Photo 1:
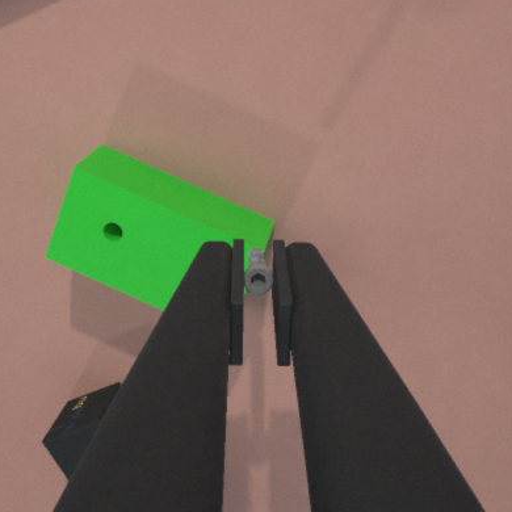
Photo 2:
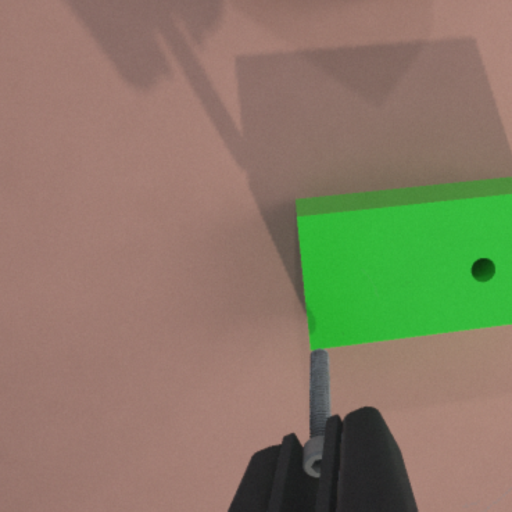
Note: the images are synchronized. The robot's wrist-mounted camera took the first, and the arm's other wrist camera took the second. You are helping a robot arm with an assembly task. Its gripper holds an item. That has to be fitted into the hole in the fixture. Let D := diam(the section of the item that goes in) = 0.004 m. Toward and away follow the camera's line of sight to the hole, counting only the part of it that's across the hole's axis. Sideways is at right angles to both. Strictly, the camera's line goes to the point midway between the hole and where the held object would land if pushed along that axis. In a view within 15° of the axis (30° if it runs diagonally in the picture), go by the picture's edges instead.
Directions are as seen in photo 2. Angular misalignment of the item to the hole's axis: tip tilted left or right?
Right

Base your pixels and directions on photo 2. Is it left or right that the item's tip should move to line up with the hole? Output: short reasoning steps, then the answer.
Tip at (319, 355), hole at (483, 270)
Gap along the axis ≈ 3.6 mm
Pushed straight in, it lands at (318, 349)
Its miss has a component of 182.7 px left
Scale that way ≈ 4.82 px/mm
Offset = 182.7 / 4.82 = 37.9 mm
Final answer: Right

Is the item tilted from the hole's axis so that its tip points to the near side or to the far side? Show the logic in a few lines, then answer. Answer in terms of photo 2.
Tip at (319, 355)
20 mm back along its center line: (320, 429)
If it were straight, that would be at (324, 399)
The difference has a component of 27.5 px to the far side
At about 5.28 px/mm, that's 27.5 / 5.28 = 5.2 mm
Its tail end leans asin(5.2 / 20) = 15° that way, so its tip points to the near side
Final answer: Near side
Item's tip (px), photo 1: (255, 255)
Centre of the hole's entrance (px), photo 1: (112, 232)
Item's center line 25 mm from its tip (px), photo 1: (257, 277)
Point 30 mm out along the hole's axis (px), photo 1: (65, 287)
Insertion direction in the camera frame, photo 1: [0.16, -0.35, 0.92]
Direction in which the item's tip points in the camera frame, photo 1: [-0.01, -0.10, 0.99]
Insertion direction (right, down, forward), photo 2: [-0.14, -0.14, 0.98]
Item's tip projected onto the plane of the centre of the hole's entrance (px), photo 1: (258, 248)
